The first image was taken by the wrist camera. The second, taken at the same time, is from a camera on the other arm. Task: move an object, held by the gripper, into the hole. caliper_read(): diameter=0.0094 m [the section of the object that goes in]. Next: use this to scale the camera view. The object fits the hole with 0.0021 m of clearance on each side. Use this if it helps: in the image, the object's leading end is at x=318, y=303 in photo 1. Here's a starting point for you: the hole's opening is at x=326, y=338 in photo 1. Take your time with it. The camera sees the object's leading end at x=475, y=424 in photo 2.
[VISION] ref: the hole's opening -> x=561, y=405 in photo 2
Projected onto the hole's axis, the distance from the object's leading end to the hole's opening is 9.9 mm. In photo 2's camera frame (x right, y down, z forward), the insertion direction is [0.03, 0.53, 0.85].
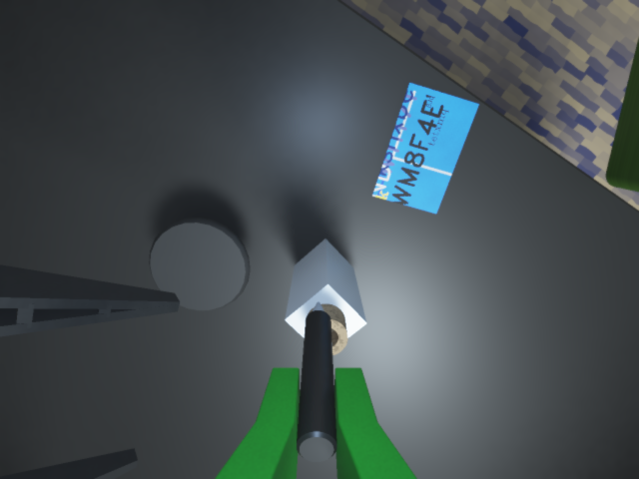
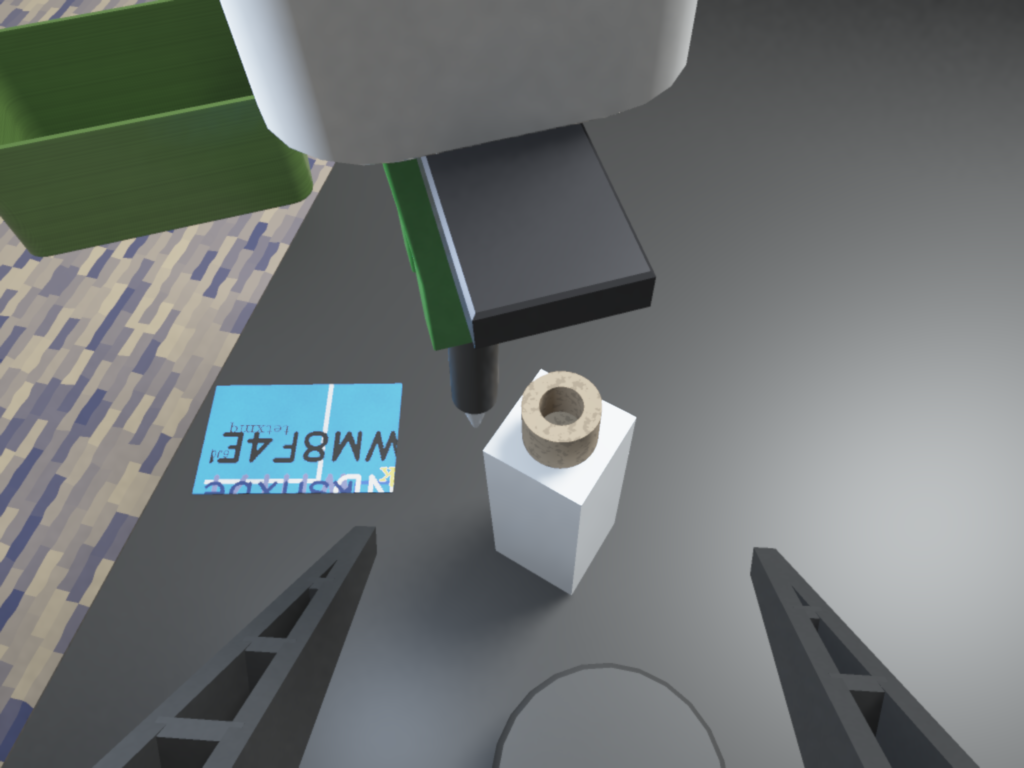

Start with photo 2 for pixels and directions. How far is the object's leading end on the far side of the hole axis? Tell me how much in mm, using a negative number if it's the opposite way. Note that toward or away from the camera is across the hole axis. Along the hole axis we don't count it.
-11
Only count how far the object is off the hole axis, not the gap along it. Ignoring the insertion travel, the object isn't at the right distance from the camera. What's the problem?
It's too close to the camera.
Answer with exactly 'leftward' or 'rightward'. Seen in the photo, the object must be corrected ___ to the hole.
rightward
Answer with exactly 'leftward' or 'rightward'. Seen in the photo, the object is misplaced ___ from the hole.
leftward
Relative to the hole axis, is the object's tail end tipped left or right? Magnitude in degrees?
2.9° right
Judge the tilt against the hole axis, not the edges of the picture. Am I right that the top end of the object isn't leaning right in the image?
No
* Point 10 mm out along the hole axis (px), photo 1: x=326, y=348
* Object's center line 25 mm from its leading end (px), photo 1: x=318, y=332
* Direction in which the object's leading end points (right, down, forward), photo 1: [0.00, -0.35, 0.94]
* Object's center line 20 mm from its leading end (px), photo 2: x=474, y=387
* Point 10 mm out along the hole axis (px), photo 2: x=562, y=388
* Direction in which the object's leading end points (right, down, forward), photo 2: [-0.02, 0.53, 0.85]
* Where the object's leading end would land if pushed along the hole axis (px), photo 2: x=478, y=441
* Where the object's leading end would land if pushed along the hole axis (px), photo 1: x=318, y=294
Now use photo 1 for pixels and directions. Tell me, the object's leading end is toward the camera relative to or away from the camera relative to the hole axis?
Toward
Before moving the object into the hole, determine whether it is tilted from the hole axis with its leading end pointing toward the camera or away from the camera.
Toward
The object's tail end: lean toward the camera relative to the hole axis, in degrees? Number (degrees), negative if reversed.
-2.9
